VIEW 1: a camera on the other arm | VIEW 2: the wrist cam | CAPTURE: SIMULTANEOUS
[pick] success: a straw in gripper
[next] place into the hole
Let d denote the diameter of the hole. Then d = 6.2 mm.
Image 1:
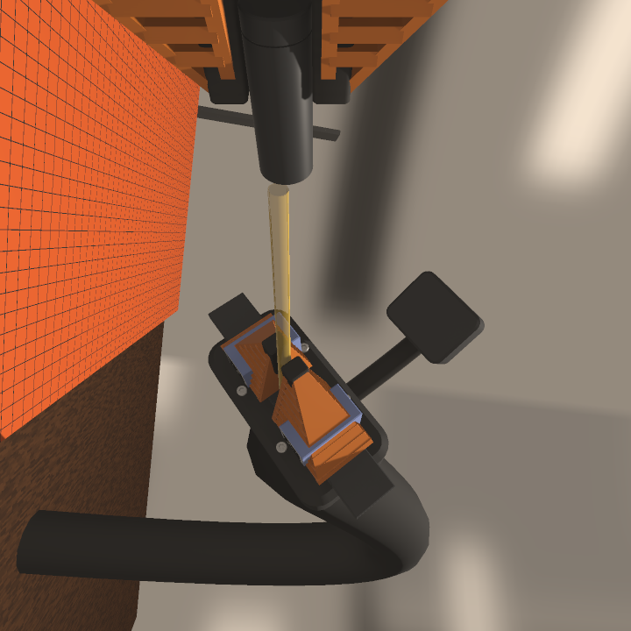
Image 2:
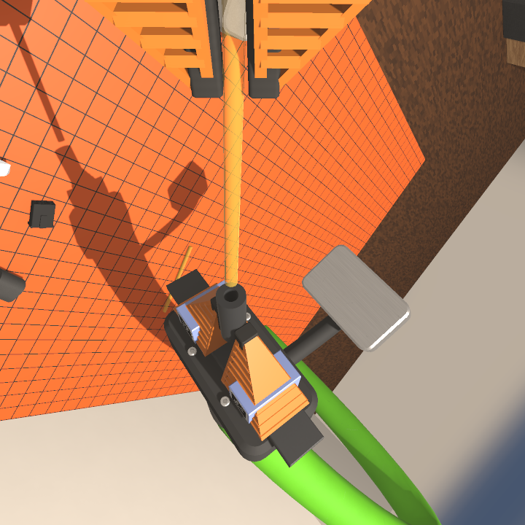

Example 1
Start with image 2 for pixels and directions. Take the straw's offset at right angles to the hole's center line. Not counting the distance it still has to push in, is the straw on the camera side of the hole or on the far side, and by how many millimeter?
On the far side, 2.9 mm.
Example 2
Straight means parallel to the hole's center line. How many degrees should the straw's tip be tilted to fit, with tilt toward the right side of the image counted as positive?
3°
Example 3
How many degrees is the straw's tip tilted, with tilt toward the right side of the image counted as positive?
-3°
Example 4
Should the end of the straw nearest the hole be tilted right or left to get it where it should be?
right
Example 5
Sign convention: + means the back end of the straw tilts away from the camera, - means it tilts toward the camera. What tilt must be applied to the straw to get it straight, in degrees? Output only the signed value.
-4
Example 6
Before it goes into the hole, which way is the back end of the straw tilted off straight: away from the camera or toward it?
The back end is tilted 4° away from the camera.
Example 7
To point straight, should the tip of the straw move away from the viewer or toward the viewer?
away
